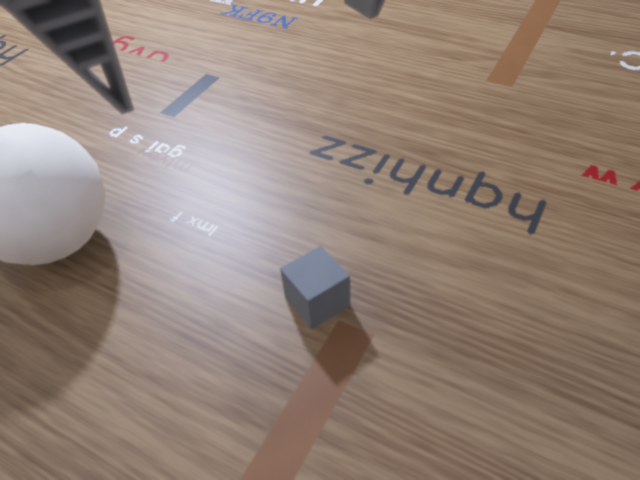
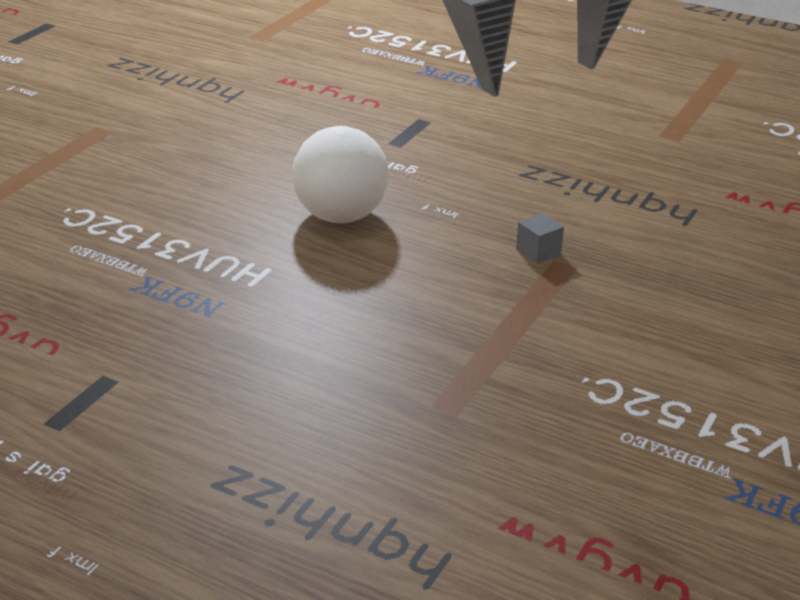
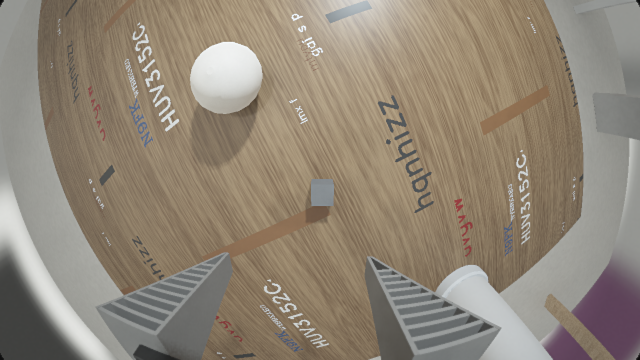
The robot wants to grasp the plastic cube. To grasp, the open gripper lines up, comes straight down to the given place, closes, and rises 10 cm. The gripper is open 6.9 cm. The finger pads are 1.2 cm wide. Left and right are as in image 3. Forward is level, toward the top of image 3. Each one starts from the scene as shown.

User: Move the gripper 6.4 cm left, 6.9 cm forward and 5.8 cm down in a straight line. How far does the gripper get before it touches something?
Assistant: All the way

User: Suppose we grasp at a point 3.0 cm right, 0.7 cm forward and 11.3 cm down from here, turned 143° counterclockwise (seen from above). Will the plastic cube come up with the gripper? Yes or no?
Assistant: No

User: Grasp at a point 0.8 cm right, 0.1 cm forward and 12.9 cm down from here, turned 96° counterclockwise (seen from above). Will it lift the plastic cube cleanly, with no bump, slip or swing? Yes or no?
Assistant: No
